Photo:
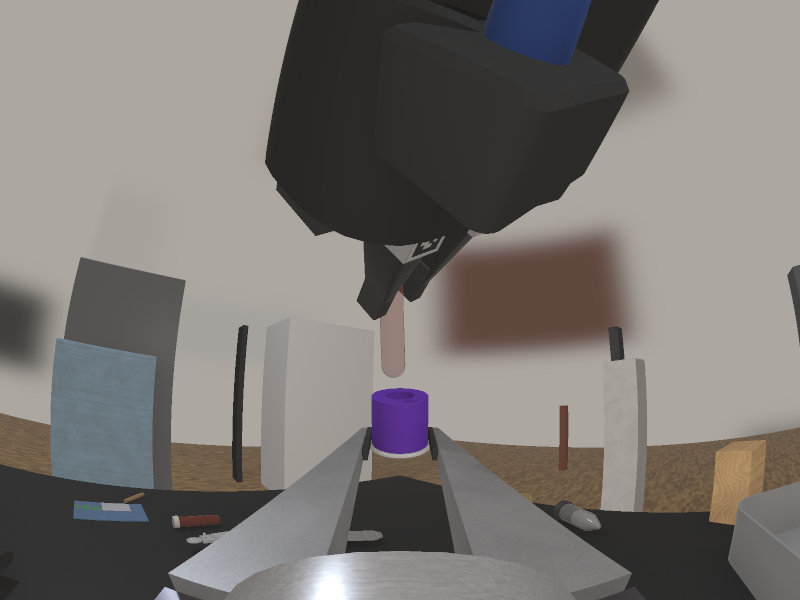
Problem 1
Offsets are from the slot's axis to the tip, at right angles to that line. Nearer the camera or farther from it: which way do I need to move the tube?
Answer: Farther from it.
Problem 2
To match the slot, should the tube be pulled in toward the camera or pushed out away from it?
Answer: Pushed out
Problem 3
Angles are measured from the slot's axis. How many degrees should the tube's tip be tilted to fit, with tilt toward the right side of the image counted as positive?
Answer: -2°
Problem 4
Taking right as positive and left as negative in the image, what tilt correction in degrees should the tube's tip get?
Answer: -2°
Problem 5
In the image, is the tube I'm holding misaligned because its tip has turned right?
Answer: Yes
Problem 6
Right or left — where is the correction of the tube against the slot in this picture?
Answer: Right
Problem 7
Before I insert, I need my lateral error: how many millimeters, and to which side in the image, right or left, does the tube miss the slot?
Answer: 3.0 mm, left
